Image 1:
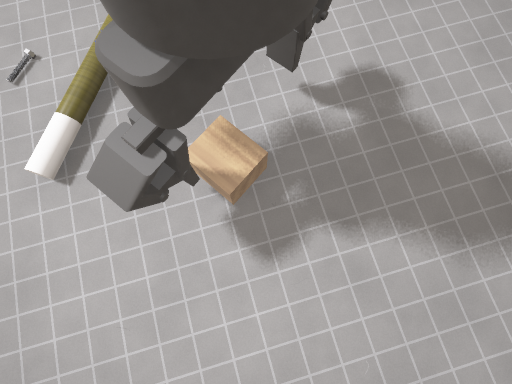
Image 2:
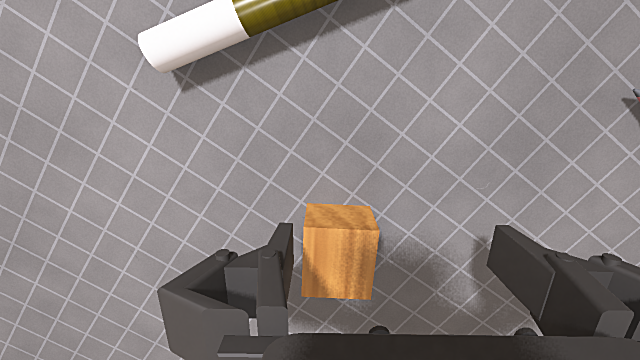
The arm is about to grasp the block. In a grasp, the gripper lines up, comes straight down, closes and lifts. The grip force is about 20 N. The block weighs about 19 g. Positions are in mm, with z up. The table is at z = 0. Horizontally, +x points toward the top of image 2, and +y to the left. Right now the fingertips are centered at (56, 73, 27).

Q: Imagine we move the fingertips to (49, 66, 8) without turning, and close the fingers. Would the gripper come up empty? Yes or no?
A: Yes

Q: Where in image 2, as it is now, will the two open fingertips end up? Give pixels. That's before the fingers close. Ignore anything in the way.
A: (310, 237) and (480, 239)

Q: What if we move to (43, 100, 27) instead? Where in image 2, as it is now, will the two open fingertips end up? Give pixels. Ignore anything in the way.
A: (235, 268) and (426, 270)

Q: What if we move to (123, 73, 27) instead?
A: (287, 80) and (527, 82)

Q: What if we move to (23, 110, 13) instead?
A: (227, 284) and (391, 286)

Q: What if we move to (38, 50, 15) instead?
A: (344, 262) and (517, 264)

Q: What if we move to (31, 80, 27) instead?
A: (280, 291) and (465, 294)
